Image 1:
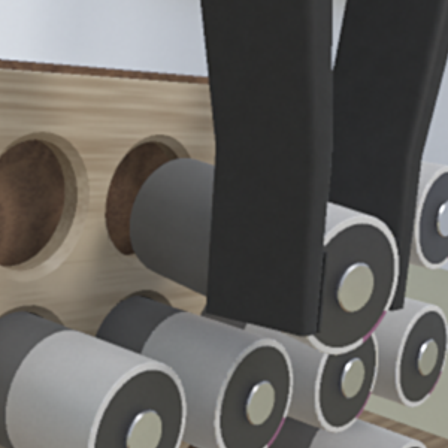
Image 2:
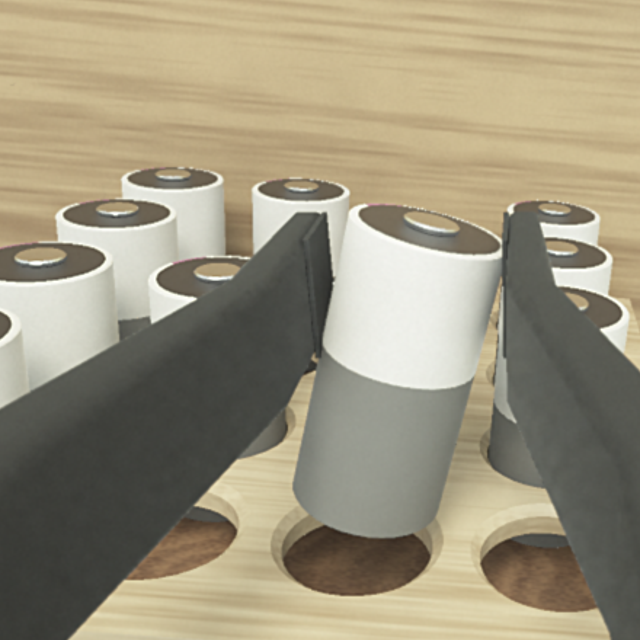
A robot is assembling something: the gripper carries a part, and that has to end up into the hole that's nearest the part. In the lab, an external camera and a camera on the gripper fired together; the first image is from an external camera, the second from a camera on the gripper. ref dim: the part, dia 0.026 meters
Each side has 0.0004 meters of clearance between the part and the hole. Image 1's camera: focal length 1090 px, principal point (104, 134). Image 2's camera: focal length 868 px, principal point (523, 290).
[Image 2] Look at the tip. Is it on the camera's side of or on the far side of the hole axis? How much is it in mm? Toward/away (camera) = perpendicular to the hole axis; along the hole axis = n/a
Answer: Far side, 1.6 mm

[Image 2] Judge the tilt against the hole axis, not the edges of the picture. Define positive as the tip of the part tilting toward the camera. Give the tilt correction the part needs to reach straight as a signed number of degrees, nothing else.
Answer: -2

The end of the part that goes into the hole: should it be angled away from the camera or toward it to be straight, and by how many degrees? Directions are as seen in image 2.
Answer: Away from the camera, 2°

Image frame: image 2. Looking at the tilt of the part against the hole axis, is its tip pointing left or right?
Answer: Left

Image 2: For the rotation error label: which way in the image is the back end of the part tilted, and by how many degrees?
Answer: Right, 10°
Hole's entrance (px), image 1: (152, 201)
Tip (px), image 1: (176, 216)
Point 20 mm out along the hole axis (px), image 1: (223, 218)
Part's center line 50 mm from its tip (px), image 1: (351, 286)
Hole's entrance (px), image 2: (358, 538)
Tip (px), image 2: (366, 494)
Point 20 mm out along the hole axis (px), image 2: (361, 440)
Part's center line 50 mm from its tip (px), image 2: (430, 228)
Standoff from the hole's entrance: 8.1 mm
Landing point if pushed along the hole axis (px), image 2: (365, 532)
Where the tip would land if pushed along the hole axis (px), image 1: (149, 209)
